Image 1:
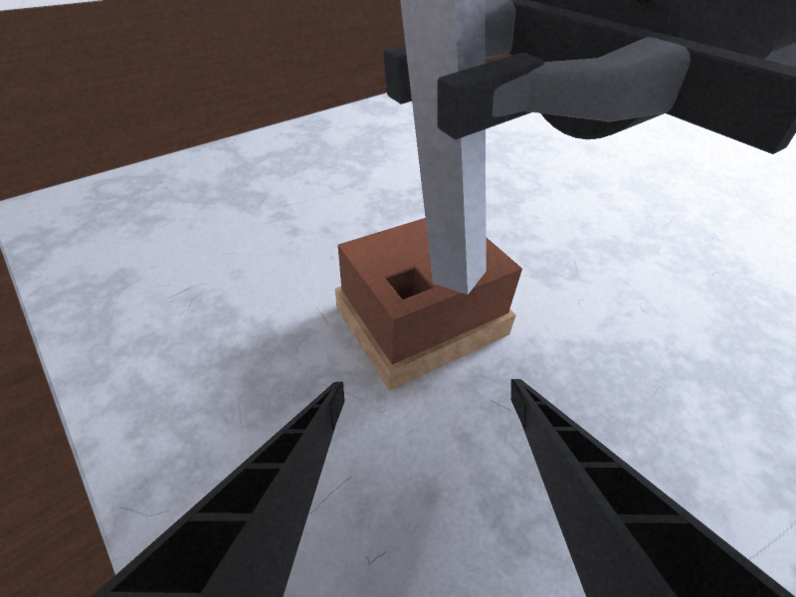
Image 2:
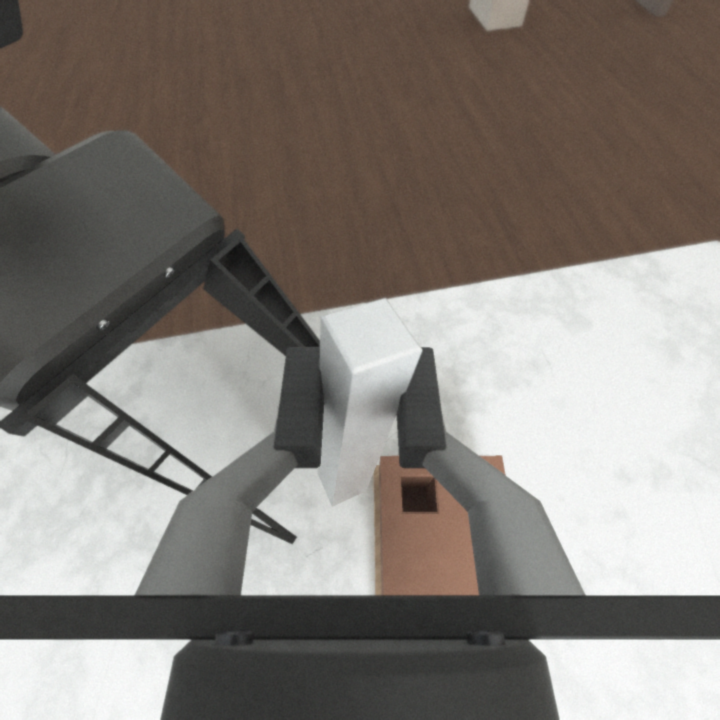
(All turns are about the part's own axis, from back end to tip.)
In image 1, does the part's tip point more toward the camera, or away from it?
away

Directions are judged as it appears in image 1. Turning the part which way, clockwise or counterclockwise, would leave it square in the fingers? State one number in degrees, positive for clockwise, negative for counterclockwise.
+26.1
